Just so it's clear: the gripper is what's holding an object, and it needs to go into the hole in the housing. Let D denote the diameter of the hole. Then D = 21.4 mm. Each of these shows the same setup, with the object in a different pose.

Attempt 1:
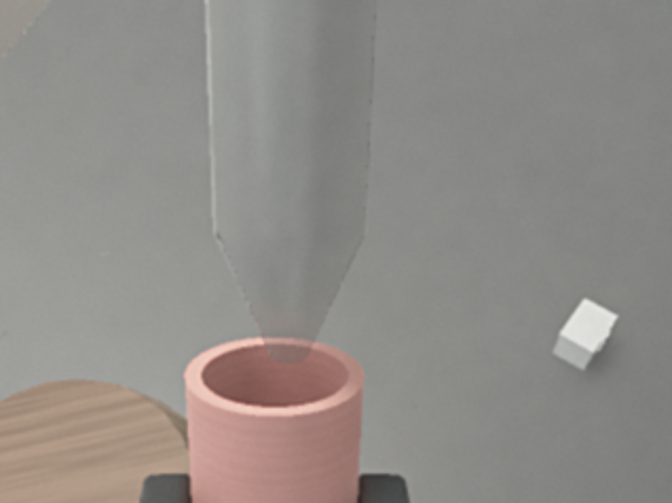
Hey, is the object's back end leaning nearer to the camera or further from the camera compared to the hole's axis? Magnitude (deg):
0 deg
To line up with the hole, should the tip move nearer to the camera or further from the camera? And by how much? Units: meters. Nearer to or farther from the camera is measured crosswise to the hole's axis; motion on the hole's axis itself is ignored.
nearer, 0.0002 m
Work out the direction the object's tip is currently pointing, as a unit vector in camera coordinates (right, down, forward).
[0.00, 0.84, 0.55]

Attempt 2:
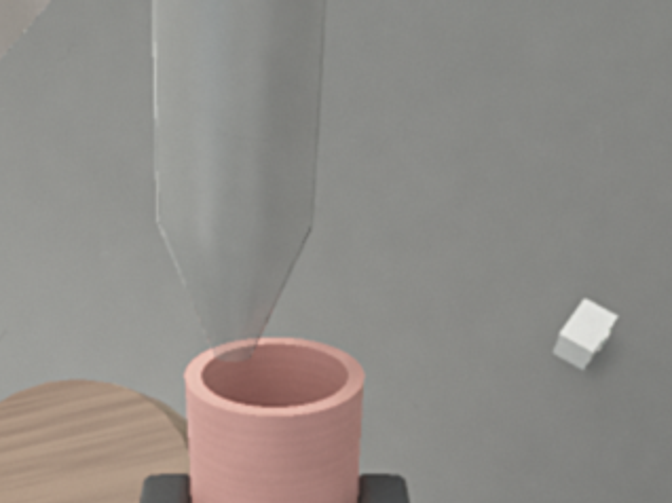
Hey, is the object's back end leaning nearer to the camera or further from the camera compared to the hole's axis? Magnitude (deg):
further, 4 deg
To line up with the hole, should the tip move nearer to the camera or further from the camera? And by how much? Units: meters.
further, 0.0040 m
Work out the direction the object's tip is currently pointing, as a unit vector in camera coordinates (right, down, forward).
[-0.04, 0.87, 0.49]

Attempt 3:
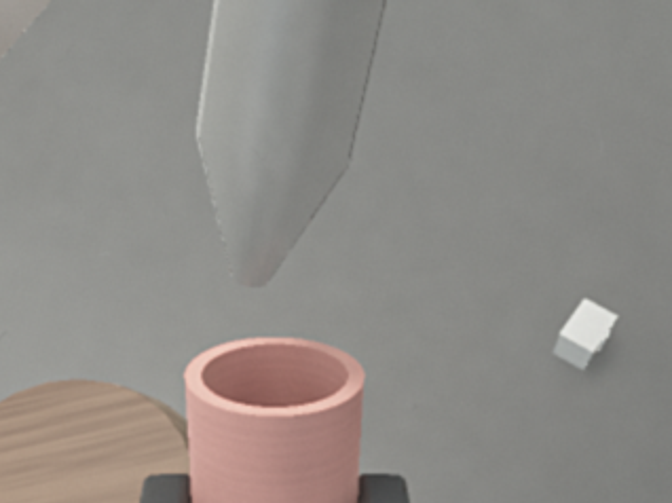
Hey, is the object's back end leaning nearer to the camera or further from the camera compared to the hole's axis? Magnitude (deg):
nearer, 1 deg
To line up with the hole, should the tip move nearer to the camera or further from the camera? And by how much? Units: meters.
nearer, 0.0027 m
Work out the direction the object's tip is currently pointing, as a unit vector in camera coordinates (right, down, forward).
[-0.19, 0.82, 0.54]

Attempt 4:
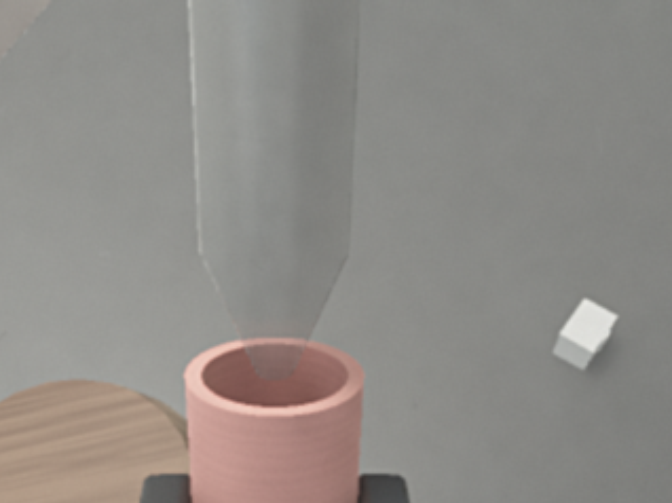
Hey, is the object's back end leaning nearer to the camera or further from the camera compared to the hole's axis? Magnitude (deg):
0 deg
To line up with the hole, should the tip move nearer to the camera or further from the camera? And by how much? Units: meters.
0.0000 m
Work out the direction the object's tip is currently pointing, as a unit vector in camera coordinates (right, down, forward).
[0.00, 0.84, 0.55]

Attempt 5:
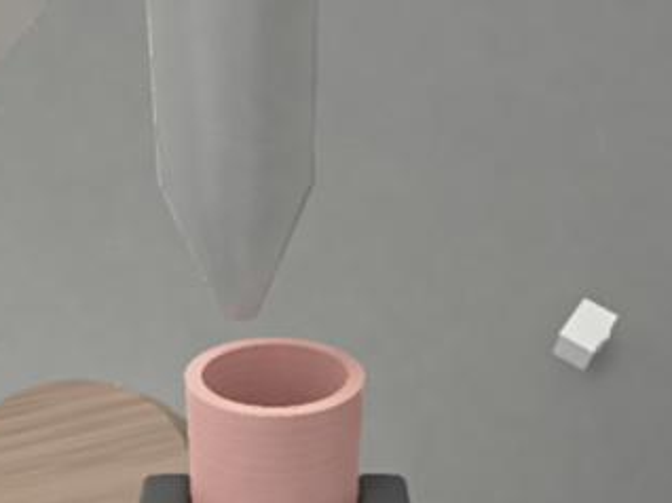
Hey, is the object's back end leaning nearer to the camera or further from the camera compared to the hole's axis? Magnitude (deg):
0 deg
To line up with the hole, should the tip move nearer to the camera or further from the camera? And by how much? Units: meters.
nearer, 0.0011 m
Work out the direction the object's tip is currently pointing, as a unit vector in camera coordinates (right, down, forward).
[0.00, 0.84, 0.55]
